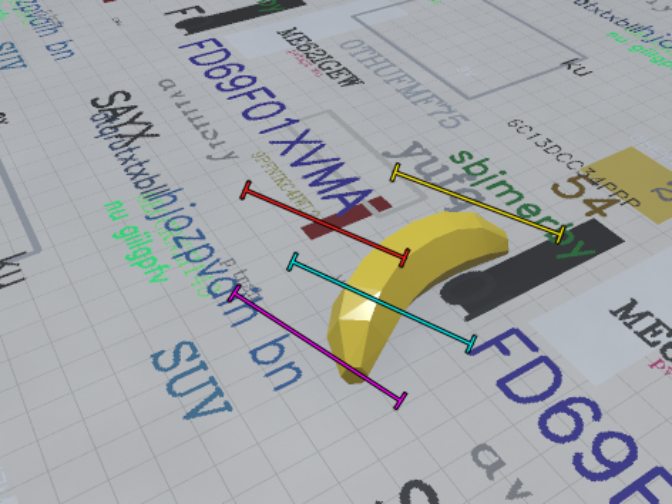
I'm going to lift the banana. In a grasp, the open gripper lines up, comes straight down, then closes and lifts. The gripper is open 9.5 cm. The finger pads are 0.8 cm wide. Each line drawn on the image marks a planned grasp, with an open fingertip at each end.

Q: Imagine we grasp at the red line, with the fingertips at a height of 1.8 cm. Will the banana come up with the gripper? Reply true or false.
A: false
